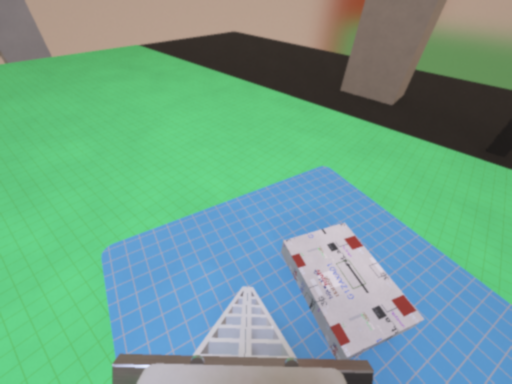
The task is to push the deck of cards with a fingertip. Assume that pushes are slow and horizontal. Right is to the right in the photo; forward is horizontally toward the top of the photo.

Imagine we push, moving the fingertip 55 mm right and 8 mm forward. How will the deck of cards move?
It slides along with almost no turn.

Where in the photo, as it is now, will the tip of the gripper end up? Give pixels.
(324, 279)

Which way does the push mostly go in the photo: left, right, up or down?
right

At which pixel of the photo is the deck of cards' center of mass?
(342, 280)

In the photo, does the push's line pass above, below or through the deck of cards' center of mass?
Through it

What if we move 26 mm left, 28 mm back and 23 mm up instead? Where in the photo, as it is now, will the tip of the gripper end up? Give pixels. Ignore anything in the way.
(197, 320)

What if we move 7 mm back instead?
(247, 300)
